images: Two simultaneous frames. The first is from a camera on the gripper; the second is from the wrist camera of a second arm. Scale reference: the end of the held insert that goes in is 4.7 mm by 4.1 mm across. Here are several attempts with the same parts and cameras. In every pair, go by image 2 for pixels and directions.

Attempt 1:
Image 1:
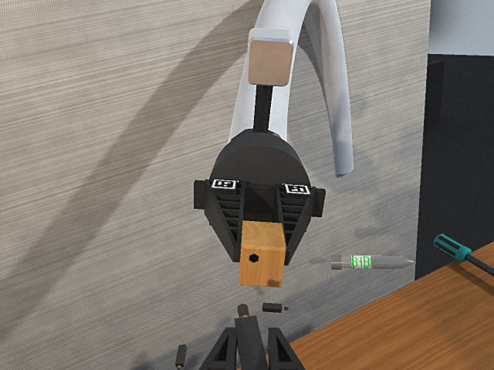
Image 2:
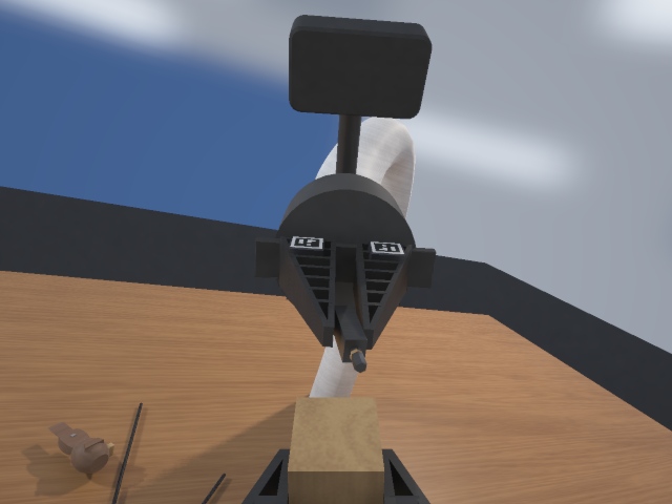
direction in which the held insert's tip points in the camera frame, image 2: [0.16, 0.34, -0.93]

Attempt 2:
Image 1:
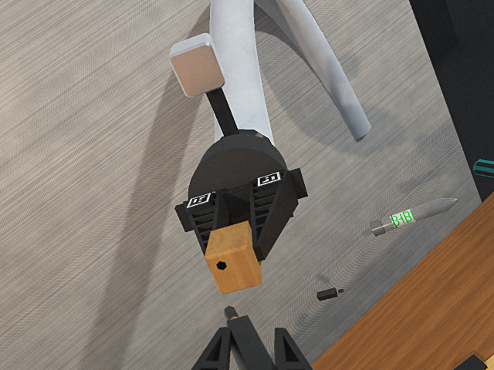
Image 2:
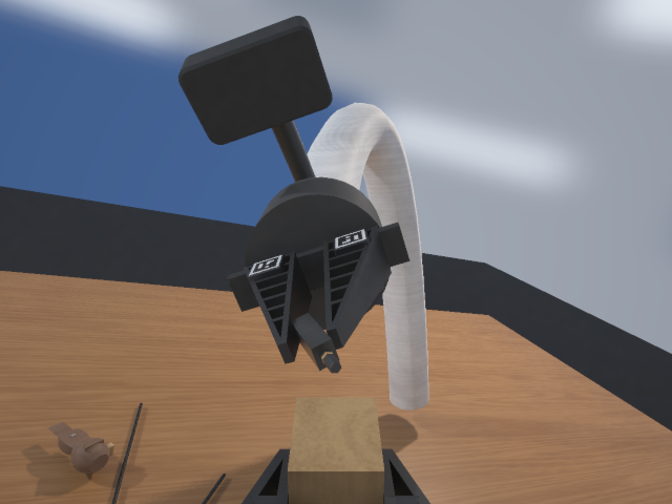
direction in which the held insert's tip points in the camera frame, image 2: [0.36, 0.22, -0.91]

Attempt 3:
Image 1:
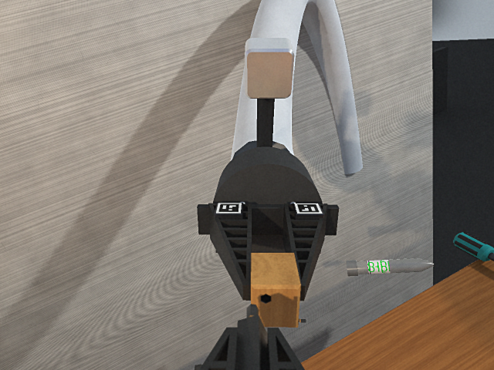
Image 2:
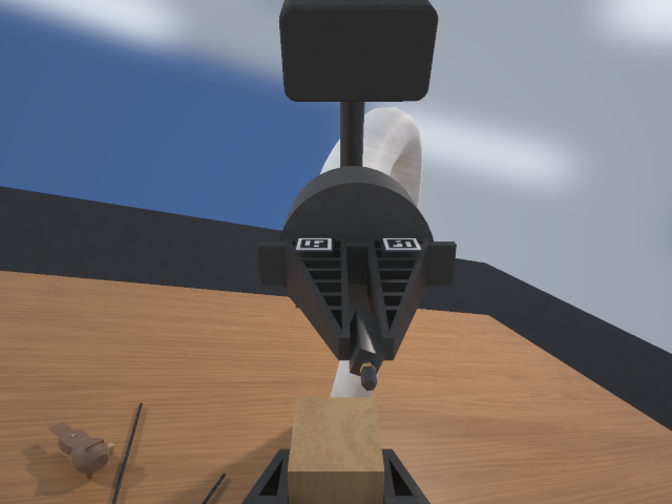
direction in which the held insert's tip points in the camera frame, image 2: [0.00, 0.35, -0.94]
